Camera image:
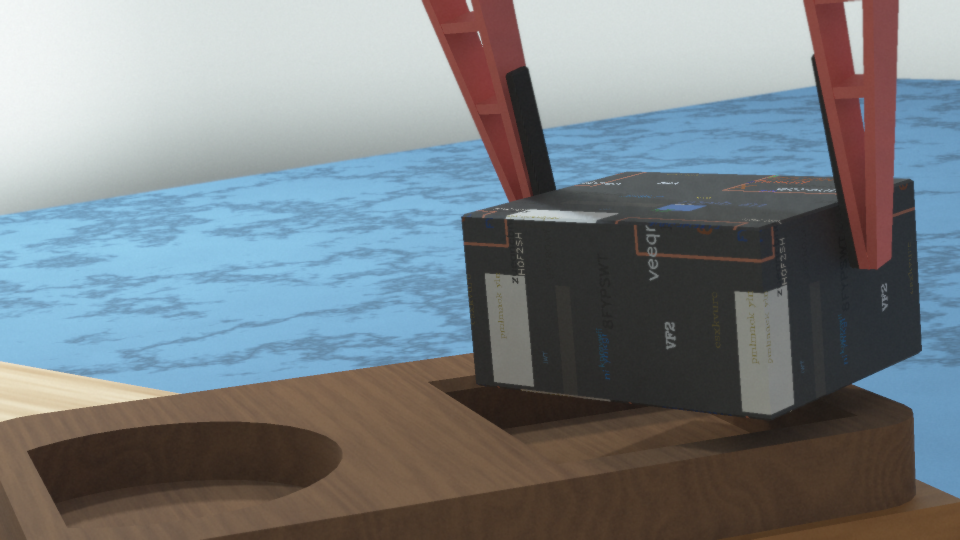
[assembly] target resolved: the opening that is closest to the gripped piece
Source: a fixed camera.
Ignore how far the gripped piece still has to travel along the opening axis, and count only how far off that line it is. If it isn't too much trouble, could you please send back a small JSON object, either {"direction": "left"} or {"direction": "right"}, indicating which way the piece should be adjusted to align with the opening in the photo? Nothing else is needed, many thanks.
{"direction": "left"}
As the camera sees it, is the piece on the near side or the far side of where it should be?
the near side
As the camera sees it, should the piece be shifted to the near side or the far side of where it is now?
the far side
